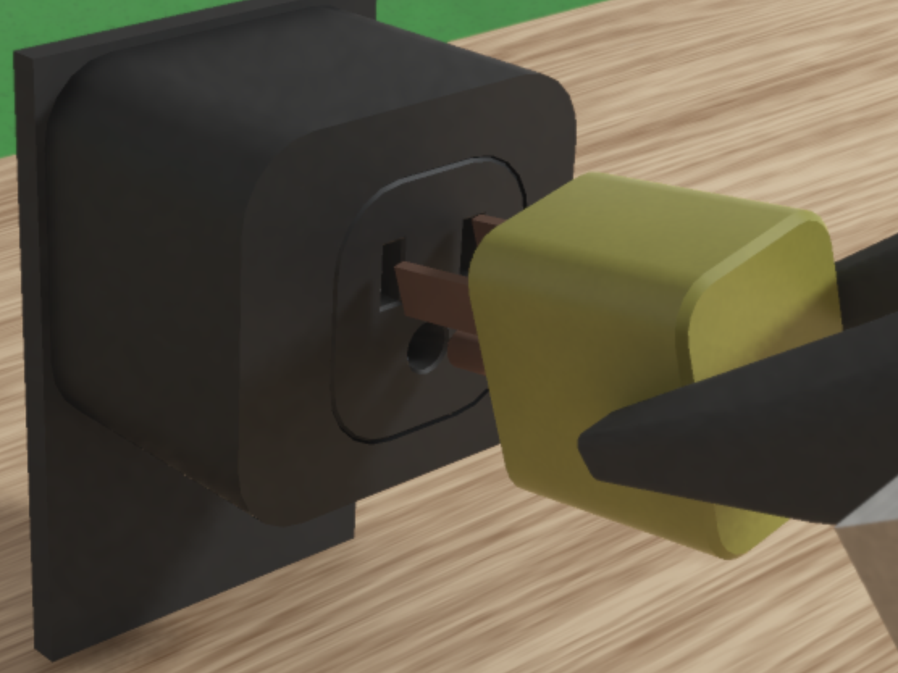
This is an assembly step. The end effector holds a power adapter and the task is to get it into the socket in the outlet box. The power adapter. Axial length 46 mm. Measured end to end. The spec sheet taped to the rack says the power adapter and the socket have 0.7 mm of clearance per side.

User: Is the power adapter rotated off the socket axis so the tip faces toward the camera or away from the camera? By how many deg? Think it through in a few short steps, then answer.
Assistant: Tip at (449, 302)
30 mm back along its center line: (651, 356)
If it were straight, that would be at (648, 392)
The difference has a component of 10.9 px toward the camera
At about 5.43 px/mm, that's 10.9 / 5.43 = 2.0 mm
Its back end leans asin(2.0 / 30) = 4° that way, so its tip points away from the camera
=> away, 4 degrees
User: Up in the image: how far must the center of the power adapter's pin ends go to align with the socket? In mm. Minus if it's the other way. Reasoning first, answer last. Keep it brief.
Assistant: Tip at (449, 302), socket at (430, 301)
Gap along the axis ≈ 2.9 mm
Pushed straight in, it lands at (431, 295)
Its miss has a component of 6.2 px up in the image
Scale that way ≈ 8.53 px/mm
Offset = 6.2 / 8.53 = 0.7 mm
=> -0.7
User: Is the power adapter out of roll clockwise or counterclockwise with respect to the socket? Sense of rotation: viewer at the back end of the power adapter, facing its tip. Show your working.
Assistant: Across its tip, its midline runs from (435, 240) to (462, 363)
Matched to the socket, that would run from (446, 235) to (452, 368)
So it's rolled about 12° counterclockwise
=> counterclockwise
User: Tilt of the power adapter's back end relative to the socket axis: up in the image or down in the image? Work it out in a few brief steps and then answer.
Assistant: Tip at (449, 302)
30 mm back along its center line: (651, 356)
If it were straight, that would be at (648, 392)
The difference has a component of 33.4 px up in the image
At about 9.5 px/mm, that's 33.4 / 9.5 = 3.5 mm
Its back end leans asin(3.5 / 30) = 7° that way, so its tip points down in the image
=> up
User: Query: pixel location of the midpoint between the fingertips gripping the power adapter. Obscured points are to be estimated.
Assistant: (702, 375)
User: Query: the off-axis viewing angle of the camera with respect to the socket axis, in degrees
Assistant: 50 degrees
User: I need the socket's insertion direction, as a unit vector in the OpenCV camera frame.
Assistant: [-0.60, -0.34, 0.72]
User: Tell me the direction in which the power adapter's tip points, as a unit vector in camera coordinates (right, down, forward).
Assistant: [-0.59, -0.22, 0.77]
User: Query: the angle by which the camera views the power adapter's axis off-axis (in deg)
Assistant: 47 degrees
